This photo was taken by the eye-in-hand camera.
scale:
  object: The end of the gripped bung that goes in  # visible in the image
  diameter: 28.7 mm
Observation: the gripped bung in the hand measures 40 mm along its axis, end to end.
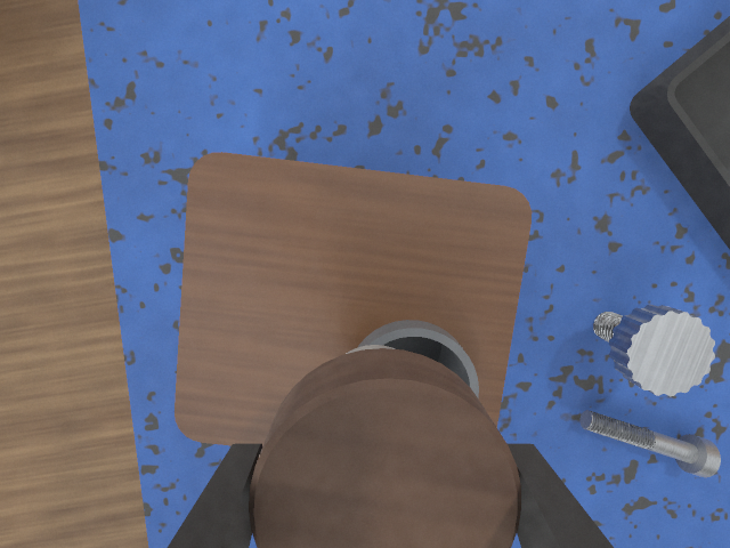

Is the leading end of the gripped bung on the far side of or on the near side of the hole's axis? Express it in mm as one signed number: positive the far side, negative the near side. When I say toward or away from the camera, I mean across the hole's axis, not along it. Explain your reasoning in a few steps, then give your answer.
Leading end at (374, 392), hole at (412, 392)
Gap along the axis ≈ 6.5 mm
Pushed straight in, it lands at (373, 381)
Its miss has a component of 17.7 px to the near side
Scale that way ≈ 3.75 px/mm
Offset = 17.7 / 3.75 = 4.7 mm
So: -4.7
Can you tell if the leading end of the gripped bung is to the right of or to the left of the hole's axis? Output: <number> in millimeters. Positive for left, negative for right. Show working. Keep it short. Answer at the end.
Leading end at (374, 392), hole at (412, 392)
Gap along the axis ≈ 6.5 mm
Pushed straight in, it lands at (373, 381)
Its miss has a component of 36.5 px left
Scale that way ≈ 3.93 px/mm
Offset = 36.5 / 3.93 = 9.3 mm
So: 9.3
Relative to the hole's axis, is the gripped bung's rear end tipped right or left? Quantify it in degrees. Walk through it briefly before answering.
Leading end at (374, 392)
30 mm back along its center line: (382, 471)
If it were straight, that would be at (379, 468)
The difference has a component of 1.8 px right
At about 5.97 px/mm, that's 1.8 / 5.97 = 0.3 mm
Its rear end leans asin(0.3 / 30) = 1° that way, so its leading end points left
So: Right, 1 degree
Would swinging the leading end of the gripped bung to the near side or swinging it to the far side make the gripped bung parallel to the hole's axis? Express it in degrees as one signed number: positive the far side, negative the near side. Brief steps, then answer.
If it were straight, the gripped bung would be seen about 24° from end-on
It's seen about 25° from end-on
Its rear end leans 25 - 24 = 1° to the far side, so its leading end points to the near side
So: 1
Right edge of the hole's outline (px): (469, 382)
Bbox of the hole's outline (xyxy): [354, 336, 470, 446]
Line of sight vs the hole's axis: 25 degrees
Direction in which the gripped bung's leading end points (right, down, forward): [-0.02, -0.15, 0.99]
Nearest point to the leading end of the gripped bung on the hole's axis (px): (415, 404)
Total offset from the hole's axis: 10.4 mm
